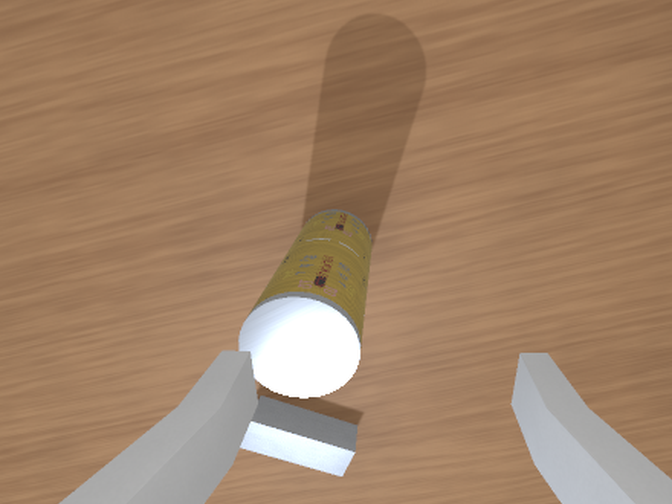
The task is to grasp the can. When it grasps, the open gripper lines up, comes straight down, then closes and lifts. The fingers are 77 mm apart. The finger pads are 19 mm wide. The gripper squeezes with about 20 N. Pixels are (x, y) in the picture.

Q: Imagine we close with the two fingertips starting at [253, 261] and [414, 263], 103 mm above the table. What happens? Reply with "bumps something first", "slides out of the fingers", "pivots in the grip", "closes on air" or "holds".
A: slides out of the fingers
